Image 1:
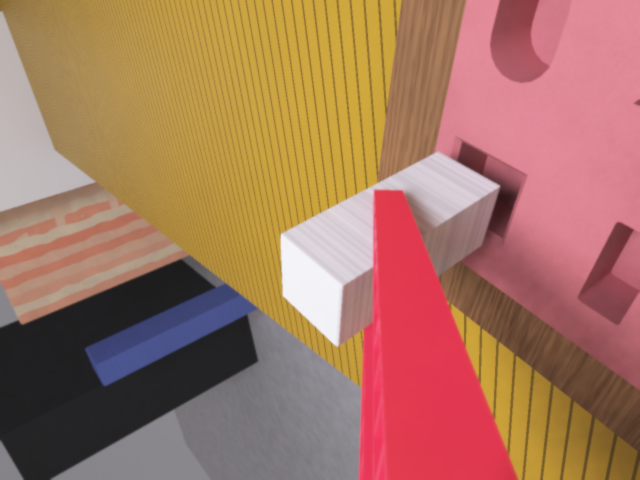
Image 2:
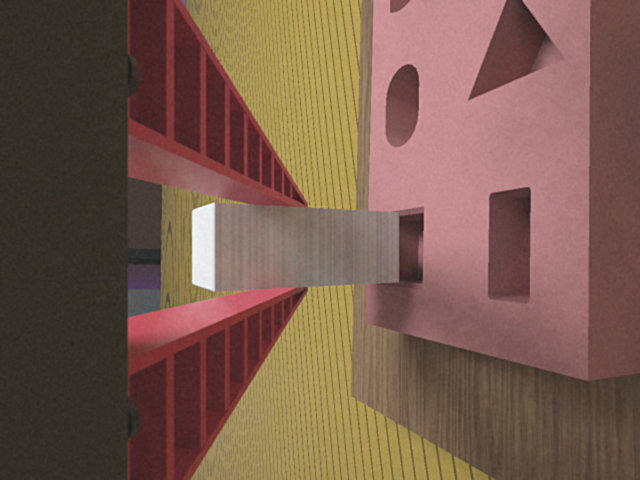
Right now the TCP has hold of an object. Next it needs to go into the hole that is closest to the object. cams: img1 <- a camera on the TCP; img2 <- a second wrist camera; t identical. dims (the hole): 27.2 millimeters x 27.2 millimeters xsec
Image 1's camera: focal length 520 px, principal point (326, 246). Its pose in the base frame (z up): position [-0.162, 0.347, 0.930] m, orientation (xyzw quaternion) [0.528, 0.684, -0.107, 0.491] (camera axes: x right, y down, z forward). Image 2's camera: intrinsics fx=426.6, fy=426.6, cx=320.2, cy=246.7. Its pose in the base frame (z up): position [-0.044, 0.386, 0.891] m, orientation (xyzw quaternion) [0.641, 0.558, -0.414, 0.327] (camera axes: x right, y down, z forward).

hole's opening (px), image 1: (478, 191)
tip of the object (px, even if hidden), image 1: (461, 198)
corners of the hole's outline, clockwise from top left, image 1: (458, 142), (521, 177), (499, 240), (443, 204)
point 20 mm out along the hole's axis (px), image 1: (441, 210)
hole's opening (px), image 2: (398, 248)
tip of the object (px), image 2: (378, 247)
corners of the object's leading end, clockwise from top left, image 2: (360, 217), (399, 213), (399, 280), (360, 276)
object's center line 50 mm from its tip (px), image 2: (261, 247)
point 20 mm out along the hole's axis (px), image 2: (355, 246)
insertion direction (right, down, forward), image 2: [0.90, 0.04, 0.44]
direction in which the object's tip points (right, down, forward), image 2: [0.87, 0.00, 0.49]
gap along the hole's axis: 8.8 mm
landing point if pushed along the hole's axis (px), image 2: (396, 248)
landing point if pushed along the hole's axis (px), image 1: (477, 190)
